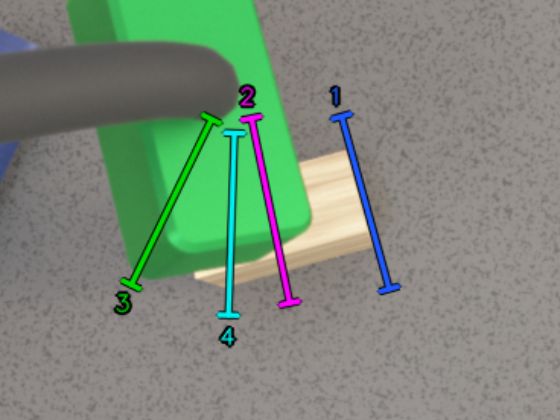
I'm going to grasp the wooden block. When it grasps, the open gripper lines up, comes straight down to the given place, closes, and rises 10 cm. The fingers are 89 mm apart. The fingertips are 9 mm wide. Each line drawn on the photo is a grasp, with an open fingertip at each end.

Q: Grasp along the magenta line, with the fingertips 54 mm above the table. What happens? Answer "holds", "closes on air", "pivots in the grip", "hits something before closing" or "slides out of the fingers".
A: holds
